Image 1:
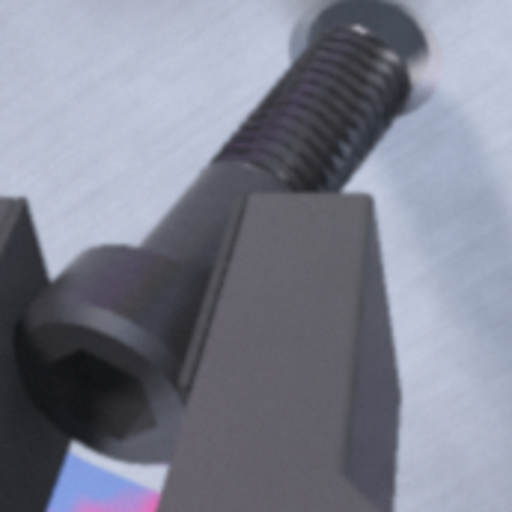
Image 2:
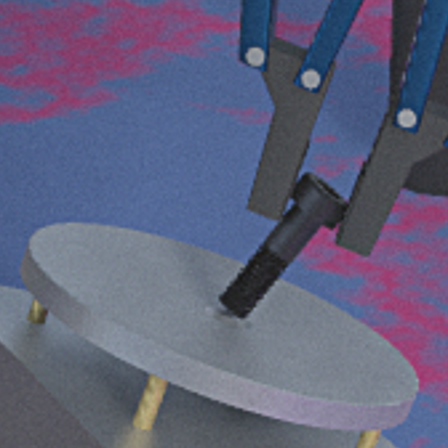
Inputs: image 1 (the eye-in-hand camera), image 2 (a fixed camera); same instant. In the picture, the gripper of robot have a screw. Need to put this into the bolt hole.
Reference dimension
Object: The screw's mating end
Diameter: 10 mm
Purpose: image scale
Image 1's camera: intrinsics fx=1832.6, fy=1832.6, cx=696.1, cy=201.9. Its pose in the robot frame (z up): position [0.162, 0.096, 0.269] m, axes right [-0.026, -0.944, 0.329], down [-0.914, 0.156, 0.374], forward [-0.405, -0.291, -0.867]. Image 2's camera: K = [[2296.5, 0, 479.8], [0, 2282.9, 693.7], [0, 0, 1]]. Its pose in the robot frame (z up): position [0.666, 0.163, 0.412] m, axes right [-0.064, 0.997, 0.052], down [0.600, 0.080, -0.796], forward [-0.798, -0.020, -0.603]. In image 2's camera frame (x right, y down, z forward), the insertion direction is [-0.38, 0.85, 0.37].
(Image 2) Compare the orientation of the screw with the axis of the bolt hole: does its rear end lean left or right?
right

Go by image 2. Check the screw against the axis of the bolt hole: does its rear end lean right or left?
right

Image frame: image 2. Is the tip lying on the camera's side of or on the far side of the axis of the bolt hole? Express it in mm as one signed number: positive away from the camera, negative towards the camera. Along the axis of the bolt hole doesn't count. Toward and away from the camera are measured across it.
-0.8

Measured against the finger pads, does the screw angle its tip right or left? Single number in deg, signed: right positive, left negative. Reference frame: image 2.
-18

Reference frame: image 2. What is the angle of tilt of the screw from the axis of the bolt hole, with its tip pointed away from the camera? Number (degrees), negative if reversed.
-1
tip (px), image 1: [362, 70]
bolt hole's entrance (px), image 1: [366, 58]
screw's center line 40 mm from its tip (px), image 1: [118, 375]
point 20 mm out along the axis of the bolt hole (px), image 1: [332, 195]
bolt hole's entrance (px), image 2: [228, 318]
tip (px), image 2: [231, 308]
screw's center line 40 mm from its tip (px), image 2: [323, 195]
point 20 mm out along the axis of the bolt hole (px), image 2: [253, 250]
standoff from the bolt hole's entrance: 3.0 mm
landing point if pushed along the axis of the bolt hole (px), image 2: [228, 318]
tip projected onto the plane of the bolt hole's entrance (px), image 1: [367, 51]
